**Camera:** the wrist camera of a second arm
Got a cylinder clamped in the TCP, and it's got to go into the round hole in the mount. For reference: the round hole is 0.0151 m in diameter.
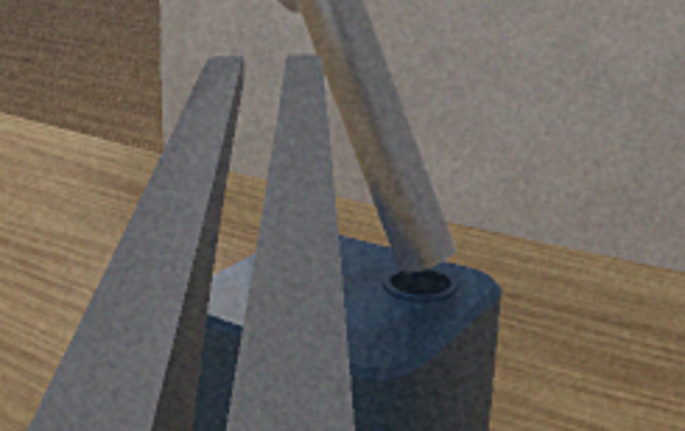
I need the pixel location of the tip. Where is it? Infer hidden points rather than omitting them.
[427, 258]
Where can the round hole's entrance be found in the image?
[420, 282]
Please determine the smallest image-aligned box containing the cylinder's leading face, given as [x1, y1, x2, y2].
[399, 244, 455, 272]
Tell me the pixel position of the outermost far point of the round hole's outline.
[421, 269]
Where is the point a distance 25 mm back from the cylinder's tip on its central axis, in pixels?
[392, 165]
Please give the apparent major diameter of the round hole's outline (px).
61
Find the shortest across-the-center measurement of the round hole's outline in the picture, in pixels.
26
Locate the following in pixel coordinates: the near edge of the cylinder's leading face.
[426, 269]
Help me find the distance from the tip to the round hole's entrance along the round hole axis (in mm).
5.6
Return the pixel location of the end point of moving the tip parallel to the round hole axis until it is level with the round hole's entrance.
[426, 278]
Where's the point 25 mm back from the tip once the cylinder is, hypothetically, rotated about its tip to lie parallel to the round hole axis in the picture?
[431, 161]
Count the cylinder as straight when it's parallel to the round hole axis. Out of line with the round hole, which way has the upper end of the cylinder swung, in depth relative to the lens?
Away from the lens
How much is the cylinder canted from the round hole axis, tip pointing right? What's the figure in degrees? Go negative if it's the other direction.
22.1
